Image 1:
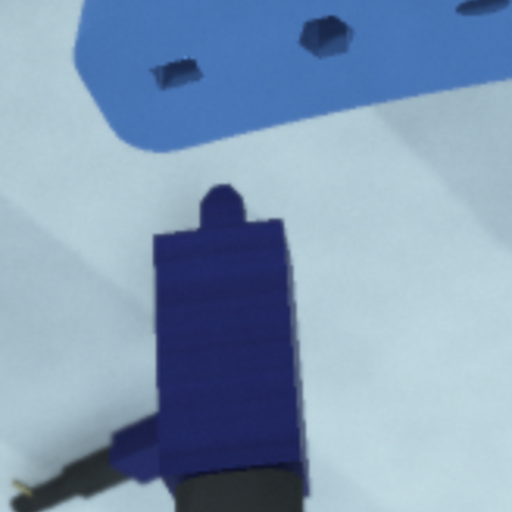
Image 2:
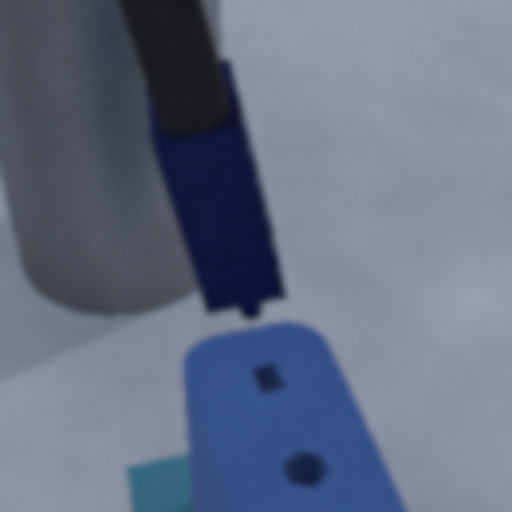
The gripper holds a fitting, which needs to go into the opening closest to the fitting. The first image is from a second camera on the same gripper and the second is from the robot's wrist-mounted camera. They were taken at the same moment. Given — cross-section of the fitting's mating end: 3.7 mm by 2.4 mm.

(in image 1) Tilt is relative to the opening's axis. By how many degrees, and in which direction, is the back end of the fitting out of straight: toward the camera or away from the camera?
10°, away from the camera

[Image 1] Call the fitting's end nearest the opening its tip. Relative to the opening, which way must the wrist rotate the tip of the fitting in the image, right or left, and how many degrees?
Right, 4 degrees

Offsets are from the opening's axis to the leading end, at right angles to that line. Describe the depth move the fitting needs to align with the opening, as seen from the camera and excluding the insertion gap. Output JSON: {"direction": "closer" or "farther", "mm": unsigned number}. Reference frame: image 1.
{"direction": "closer", "mm": 1.1}

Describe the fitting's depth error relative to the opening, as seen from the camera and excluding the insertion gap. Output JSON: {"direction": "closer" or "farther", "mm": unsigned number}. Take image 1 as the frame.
{"direction": "farther", "mm": 1.1}

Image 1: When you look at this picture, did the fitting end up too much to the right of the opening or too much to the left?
right

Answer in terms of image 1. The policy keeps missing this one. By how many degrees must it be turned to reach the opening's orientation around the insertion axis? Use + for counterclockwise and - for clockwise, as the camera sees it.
11°

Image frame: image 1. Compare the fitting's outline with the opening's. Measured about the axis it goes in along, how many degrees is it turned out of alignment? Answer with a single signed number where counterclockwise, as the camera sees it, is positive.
-11 degrees

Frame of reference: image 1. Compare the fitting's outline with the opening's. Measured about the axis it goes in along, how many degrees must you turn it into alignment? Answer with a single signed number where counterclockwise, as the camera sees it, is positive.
+11 degrees
